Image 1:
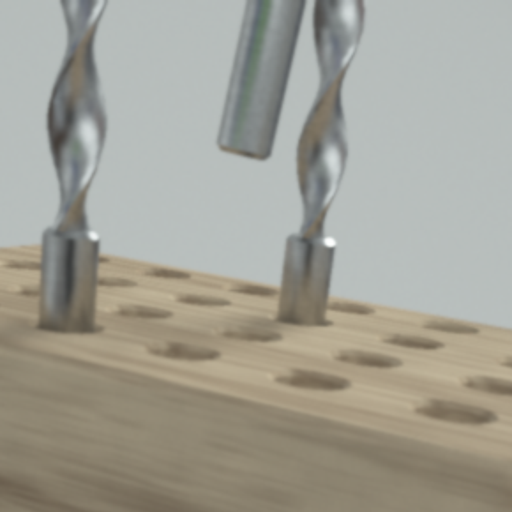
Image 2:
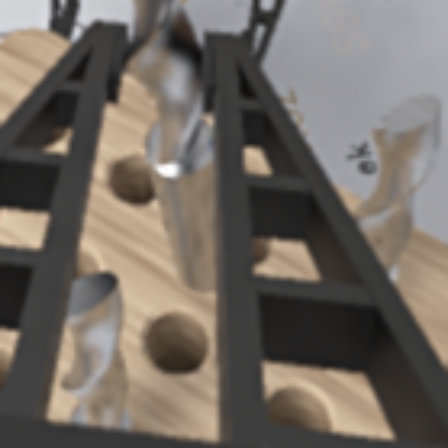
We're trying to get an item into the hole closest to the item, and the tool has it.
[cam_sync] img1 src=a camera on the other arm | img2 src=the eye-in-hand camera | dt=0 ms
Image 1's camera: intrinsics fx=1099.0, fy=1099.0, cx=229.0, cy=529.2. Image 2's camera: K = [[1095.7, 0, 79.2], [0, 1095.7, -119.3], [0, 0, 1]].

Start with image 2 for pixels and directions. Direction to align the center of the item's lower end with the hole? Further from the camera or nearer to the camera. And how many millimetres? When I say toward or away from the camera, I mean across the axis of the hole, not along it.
0.5 mm further

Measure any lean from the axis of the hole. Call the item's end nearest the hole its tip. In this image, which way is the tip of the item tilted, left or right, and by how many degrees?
Right, 7 degrees

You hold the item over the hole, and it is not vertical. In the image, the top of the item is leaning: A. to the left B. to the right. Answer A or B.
A
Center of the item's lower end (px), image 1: [242, 155]
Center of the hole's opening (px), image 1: [247, 333]
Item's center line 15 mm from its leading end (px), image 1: [261, 67]
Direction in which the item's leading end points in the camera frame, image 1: [-0.22, 0.91, 0.34]
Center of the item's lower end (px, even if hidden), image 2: [206, 265]
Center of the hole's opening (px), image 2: [177, 341]
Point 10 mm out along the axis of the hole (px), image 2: [177, 317]
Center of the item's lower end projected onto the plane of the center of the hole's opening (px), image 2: [201, 345]
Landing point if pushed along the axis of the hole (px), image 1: [224, 331]

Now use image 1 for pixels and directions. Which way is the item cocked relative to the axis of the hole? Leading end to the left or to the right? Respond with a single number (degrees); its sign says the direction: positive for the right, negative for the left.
-7

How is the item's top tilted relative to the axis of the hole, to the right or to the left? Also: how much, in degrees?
7° right

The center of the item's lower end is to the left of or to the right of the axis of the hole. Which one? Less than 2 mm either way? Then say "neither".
Left

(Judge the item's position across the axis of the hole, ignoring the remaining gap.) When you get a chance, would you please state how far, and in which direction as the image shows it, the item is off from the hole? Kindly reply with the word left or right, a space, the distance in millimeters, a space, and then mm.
left 4.4 mm
